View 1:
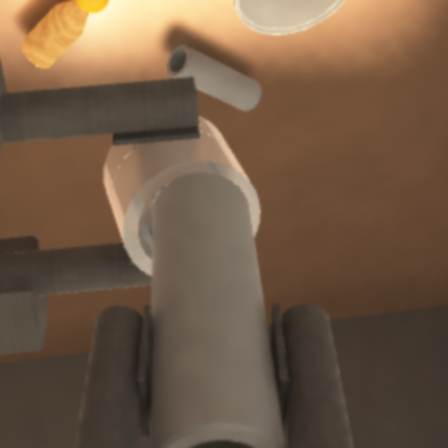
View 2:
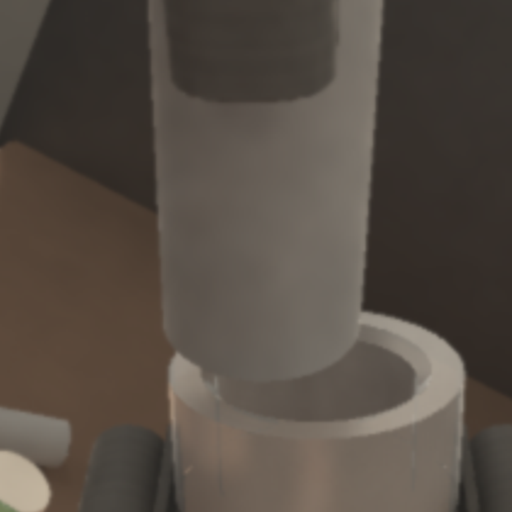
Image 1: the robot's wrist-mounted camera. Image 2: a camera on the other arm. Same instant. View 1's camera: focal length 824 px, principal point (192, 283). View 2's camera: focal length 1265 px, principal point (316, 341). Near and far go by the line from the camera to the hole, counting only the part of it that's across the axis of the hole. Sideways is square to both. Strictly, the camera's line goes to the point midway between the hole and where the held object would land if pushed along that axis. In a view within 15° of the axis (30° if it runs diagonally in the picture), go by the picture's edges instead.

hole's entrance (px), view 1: (192, 224)
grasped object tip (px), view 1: (201, 214)
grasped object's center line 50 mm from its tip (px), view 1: (214, 395)
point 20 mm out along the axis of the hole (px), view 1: (217, 278)
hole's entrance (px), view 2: (316, 366)
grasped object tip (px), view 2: (262, 319)
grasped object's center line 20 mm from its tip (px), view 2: (264, 146)
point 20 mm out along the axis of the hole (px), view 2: (316, 182)
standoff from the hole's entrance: 5.1 mm
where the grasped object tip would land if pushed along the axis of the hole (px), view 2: (263, 363)
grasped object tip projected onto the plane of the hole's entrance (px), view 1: (194, 202)
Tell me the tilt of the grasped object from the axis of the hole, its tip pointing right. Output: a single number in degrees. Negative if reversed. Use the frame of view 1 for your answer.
+13
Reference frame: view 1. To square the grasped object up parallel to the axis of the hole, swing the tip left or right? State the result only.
left
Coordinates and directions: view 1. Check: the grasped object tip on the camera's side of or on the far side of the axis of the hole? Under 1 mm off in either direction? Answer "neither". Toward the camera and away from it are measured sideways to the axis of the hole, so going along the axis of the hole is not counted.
camera's side
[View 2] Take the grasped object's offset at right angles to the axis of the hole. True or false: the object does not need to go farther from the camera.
True
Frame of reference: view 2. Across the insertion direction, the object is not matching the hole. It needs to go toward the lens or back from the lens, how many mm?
Toward the lens, 1.0 mm.
